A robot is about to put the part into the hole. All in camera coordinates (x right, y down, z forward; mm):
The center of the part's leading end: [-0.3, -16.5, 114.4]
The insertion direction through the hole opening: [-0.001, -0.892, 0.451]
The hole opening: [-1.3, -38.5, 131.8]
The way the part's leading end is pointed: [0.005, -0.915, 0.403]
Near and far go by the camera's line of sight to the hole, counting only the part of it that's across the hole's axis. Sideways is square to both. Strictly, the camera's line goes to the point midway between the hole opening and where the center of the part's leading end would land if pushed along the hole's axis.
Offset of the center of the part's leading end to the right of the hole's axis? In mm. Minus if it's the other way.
+0.9
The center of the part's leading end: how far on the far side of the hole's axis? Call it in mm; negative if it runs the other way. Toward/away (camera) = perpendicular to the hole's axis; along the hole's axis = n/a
-5.6
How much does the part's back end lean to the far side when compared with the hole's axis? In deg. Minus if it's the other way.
+3.1
